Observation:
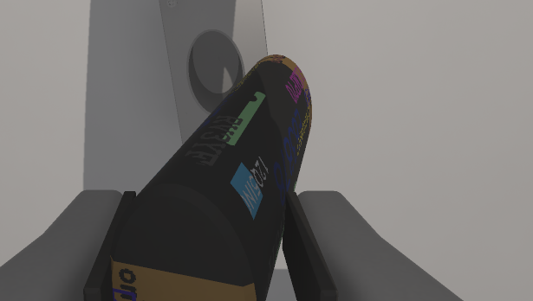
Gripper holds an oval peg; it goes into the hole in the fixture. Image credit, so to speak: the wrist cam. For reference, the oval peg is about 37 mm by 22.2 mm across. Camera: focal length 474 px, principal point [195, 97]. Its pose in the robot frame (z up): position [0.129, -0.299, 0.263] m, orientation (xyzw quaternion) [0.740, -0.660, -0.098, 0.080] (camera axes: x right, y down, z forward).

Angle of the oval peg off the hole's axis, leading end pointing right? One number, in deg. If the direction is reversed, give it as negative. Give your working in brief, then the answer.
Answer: Leading end at [275, 112]
50 mm back along its center line: [238, 185]
If it were straight, that would be at [305, 180]
The difference has a component of 65.5 px left
At about 4.82 px/mm, that's 65.5 / 4.82 = 13.6 mm
Its rear end leans asin(13.6 / 50) = 16° that way, so its leading end points right
Final answer: +16
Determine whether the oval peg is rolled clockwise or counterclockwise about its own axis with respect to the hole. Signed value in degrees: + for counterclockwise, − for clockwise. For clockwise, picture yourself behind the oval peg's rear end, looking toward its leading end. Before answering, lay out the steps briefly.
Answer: Across its leading end, its midline runs from [244, 110] to [308, 115]
Matched to the hole, that would run from [244, 114] to [307, 111]
So it's rolled about 8° clockwise
Final answer: -8
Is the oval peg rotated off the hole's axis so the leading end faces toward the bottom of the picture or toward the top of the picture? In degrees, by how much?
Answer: up, 3 deg
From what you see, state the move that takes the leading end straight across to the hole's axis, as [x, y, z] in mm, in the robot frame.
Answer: [-4.4, 17.8, 0.0]
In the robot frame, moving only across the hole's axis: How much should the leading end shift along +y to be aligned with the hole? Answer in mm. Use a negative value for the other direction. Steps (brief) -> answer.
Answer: Move right ≈ -18.2 mm, along [0.11, -0.99, 0.00]
Move toward the bottom of the picture ≈ 2.5 mm, along [-0.99, -0.11, 0.00]
y: -18.2 × -0.99 + 2.5 × -0.11 = 17.7 mm
Final answer: +17.7
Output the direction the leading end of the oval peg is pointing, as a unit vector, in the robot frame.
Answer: [0.08, -0.26, -0.96]
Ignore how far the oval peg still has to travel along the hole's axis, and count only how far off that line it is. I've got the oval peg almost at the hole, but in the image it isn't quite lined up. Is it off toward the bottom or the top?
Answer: top
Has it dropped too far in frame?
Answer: No
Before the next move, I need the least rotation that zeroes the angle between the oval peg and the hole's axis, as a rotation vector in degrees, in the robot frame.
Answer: [15, 4, 0]
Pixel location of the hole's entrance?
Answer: [215, 74]
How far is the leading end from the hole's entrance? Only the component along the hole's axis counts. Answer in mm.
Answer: Unclear from nearly end-on: about 65 to 88 mm. A side view would settle it.
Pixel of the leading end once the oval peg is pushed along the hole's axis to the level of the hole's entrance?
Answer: [256, 69]
